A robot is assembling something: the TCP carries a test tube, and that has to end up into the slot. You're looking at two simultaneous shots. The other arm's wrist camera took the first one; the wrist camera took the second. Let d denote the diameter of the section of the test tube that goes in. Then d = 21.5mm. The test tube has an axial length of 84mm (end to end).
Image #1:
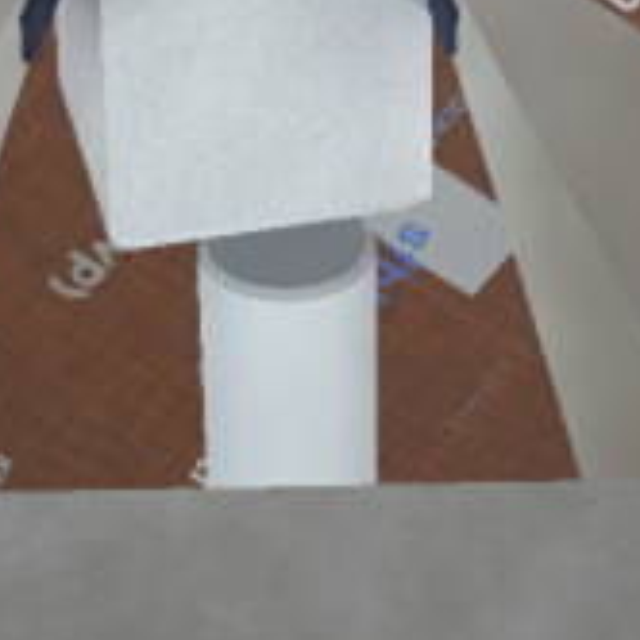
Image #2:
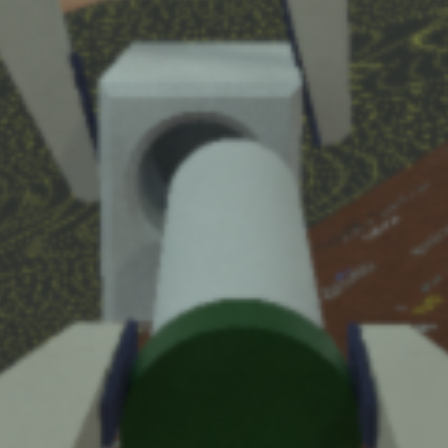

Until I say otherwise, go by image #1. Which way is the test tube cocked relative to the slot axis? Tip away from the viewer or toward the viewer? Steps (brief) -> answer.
Tip at [286, 239]
30 mm back along its center line: [290, 444]
If it were straight, that would be at [289, 459]
The difference has a component of 14.1 px away from the viewer
At about 5.18 px/mm, that's 14.1 / 5.18 = 2.7 mm
Its rear end leans asin(2.7 / 30) = 5° that way, so its tip points toward the viewer
So: Toward
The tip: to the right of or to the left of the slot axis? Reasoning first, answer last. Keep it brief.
Tip at [286, 239], slot at [237, 165]
Gap along the axis ≈ 10.5 mm
Pushed straight in, it lands at [285, 158]
Its miss has a component of 48.3 px to the right
Scale that way ≈ 8.46 px/mm
Offset = 48.3 / 8.46 = 5.7 mm
So: Right
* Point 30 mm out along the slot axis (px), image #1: [242, 393]
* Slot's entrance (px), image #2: [200, 186]
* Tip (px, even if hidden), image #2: [233, 200]
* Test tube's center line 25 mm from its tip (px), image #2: [235, 251]
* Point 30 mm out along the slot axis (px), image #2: [191, 227]
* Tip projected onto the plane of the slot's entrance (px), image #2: [234, 187]
